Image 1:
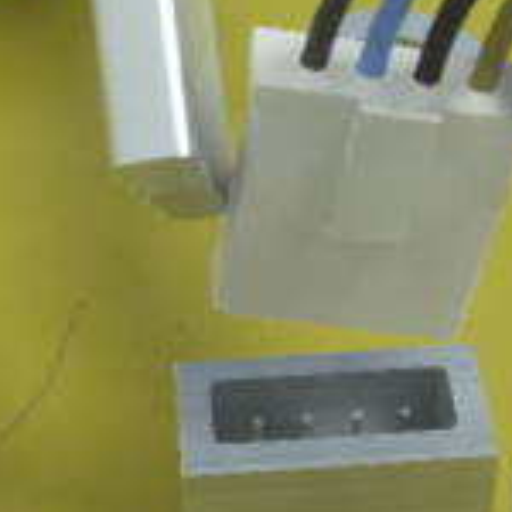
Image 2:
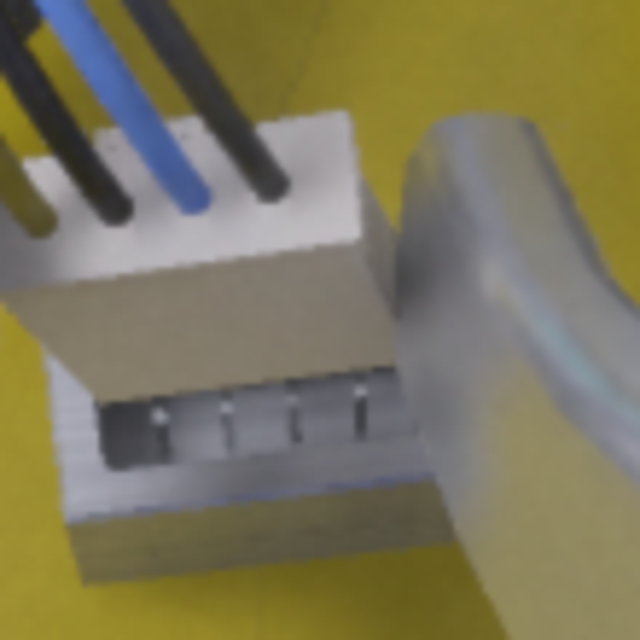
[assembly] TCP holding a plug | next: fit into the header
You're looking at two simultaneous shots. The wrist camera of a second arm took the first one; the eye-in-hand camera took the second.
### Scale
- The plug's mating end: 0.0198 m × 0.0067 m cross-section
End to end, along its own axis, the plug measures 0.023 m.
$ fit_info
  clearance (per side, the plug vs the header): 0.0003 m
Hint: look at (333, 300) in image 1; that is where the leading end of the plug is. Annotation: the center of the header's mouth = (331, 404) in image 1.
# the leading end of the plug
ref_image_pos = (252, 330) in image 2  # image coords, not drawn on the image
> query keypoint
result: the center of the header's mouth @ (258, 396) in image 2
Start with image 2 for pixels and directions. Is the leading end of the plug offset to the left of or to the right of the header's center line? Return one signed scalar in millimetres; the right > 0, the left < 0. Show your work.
Leading end at (252, 330), header at (258, 396)
Gap along the axis ≈ 12.2 mm
Pushed straight in, it lands at (258, 395)
Its miss has a component of 0.5 px to the right
Scale that way ≈ 16.19 px/mm
Offset = 0.5 / 16.19 = 0.0 mm
=> 0.0
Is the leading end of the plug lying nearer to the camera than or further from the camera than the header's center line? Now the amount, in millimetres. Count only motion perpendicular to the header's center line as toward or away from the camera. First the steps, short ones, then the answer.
Image 2: leading end at (252, 330), header at (258, 396)
Image 1: leading end at (333, 300), header at (331, 404)
Let g be the gap along the axis, d the offset away from image 2's camera, and s the offset to the right in image 2
s ≈ 0.0 mm
In image 2 it looks 3.9 mm out along the axis: 0.31 g + 0.95 d = 3.9
In image 1 it looks 8.3 mm out along the axis: 0.68 g - 0.73 d - 0.05 s = 8.3
Solving: g = 12.3 mm, d = 0.1 mm
=> further, 0.1 mm
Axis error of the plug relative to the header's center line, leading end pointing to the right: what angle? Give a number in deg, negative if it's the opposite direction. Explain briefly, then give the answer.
Leading end at (252, 330)
20 mm back along its center line: (167, 220)
If it were straight, that would be at (240, 205)
The difference has a component of 74.3 px to the left
At about 18.76 px/mm, that's 74.3 / 18.76 = 4.0 mm
Its back end leans asin(4.0 / 20) = 12° that way, so its leading end points to the right
=> 12
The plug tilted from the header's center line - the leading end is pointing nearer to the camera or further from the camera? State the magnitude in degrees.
further, 1 deg
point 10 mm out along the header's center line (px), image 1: (333, 319)
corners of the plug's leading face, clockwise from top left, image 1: (211, 257), (449, 287), (457, 344), (211, 314)
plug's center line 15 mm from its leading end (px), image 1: (374, 156)
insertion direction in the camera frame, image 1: [0.03, 0.75, 0.66]
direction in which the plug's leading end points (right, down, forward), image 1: [-0.17, 0.76, 0.63]
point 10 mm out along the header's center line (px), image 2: (253, 343)
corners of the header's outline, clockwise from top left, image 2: (88, 361), (413, 319), (434, 432), (103, 473)
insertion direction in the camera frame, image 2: [0.18, 0.46, 0.87]
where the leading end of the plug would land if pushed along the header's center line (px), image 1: (331, 405)
